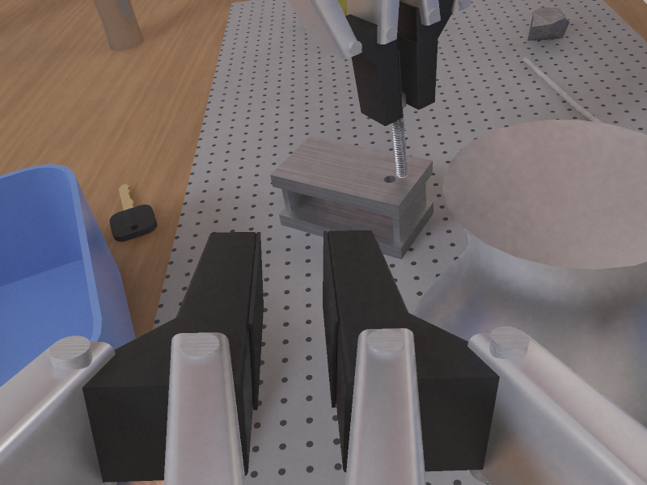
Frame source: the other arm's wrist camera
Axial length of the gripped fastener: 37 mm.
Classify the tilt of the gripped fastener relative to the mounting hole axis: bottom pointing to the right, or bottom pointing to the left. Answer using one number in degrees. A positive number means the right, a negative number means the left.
+1

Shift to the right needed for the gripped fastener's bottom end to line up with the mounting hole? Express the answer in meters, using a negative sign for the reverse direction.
-0.0053

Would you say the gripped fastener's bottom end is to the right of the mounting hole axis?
Yes
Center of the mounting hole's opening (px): (389, 179)
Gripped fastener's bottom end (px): (402, 175)
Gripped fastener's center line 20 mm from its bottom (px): (398, 133)
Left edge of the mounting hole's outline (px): (383, 179)
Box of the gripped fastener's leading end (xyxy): [396, 171, 408, 178]
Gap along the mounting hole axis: 0.0022 m
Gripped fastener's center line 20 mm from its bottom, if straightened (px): (400, 134)
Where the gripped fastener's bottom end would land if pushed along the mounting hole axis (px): (402, 179)
